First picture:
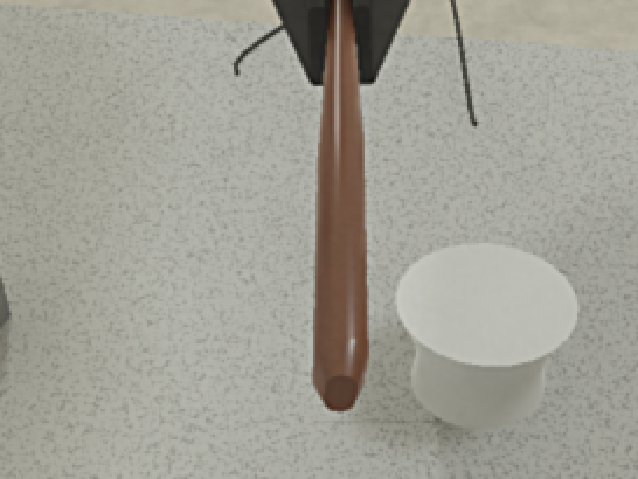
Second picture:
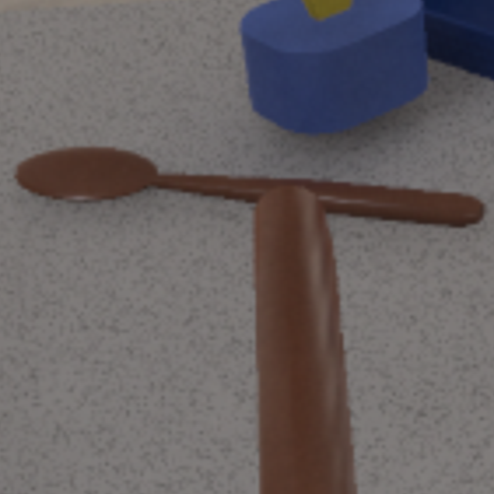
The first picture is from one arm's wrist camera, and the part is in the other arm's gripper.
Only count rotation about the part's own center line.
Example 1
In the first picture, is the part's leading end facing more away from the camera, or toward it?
Toward
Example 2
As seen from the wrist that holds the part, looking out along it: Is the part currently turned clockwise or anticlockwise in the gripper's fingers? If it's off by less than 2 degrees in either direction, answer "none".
Anticlockwise
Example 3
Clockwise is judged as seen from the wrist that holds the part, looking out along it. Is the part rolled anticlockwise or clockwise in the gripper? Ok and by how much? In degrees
Anticlockwise, 9.0 degrees
